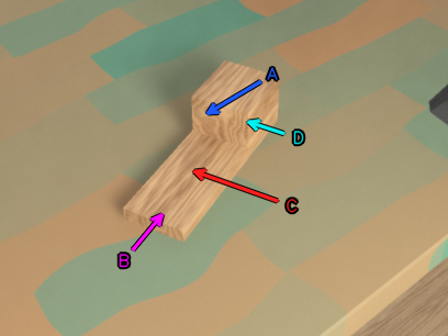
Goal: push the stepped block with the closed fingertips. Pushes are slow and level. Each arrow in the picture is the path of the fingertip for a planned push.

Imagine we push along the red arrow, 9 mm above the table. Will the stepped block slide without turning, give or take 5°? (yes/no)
no

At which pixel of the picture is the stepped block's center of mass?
[222, 130]

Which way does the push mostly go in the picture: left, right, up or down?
left

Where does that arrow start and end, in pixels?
From [276, 200] to [195, 171]
